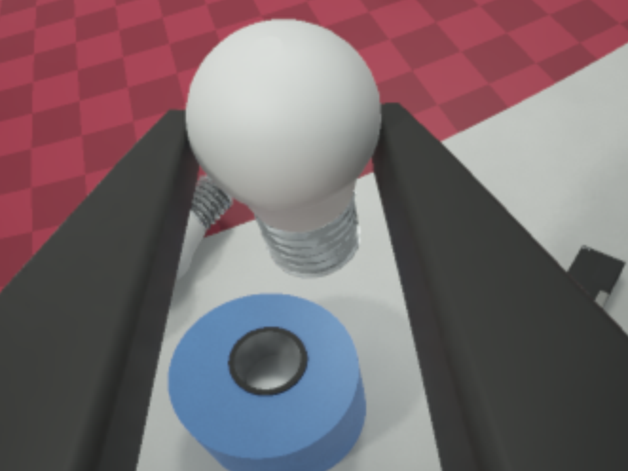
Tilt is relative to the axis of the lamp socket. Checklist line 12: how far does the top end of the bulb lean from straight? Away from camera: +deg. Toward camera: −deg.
-3°
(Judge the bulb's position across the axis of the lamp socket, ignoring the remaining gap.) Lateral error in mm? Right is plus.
18.0 mm
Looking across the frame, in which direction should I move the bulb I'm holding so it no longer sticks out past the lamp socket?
To the left.
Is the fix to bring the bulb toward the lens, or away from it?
Away from the lens, 16.0 mm.
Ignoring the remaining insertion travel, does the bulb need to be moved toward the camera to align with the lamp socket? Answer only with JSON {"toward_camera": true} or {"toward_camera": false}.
{"toward_camera": false}
